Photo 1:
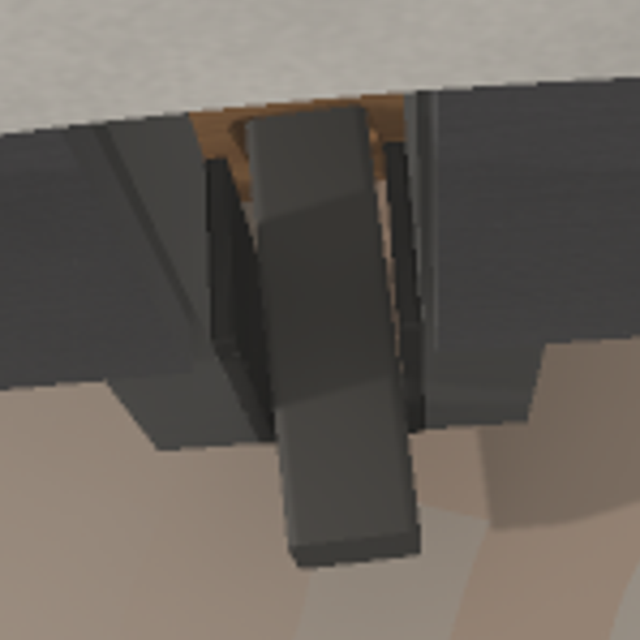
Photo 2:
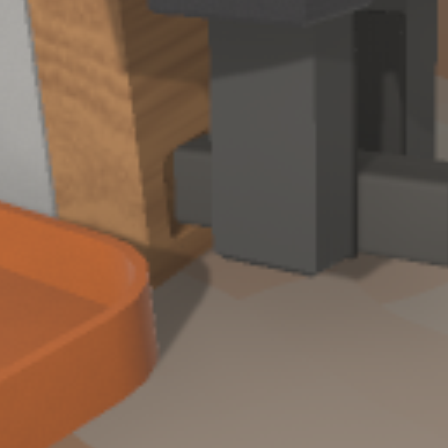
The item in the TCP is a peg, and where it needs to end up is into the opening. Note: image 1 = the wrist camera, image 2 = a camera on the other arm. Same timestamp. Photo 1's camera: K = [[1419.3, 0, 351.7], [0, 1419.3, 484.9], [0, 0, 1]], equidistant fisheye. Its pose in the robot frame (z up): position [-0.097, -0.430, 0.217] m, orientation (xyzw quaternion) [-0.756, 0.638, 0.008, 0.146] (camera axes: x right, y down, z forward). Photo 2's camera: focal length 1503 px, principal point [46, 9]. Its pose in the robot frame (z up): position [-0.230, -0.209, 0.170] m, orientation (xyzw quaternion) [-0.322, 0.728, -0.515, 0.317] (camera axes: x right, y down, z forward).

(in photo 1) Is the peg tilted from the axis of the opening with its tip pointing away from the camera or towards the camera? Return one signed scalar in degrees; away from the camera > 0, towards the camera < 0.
1

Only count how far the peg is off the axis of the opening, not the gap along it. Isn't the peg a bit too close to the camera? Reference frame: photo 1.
Yes

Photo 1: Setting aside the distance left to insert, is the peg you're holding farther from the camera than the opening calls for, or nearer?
Nearer

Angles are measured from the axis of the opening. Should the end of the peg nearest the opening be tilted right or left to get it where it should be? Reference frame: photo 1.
right

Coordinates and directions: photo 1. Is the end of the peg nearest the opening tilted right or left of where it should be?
left

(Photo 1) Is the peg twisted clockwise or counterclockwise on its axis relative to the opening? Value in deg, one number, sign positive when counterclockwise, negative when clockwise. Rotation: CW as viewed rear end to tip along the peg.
-8

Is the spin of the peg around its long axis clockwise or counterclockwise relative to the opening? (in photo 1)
clockwise
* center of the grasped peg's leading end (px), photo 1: [309, 139]
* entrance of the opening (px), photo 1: [308, 140]
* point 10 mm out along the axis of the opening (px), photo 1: [313, 212]
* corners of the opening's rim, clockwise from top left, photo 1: [227, 122], [360, 100], [385, 158], [261, 177]
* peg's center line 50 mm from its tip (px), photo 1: [354, 526]
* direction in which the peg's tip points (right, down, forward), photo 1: [-0.11, -0.97, 0.23]
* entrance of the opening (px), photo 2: [192, 184]
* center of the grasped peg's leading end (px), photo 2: [195, 177]
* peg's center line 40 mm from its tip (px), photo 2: [394, 205]
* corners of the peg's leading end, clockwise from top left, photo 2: [173, 148], [214, 130], [216, 204], [176, 224]
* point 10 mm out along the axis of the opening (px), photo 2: [237, 191]
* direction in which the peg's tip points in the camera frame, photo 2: [-0.80, -0.06, 0.59]
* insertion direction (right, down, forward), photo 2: [-0.77, -0.07, 0.63]
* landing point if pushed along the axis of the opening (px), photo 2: [193, 176]
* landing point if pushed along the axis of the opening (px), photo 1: [309, 135]
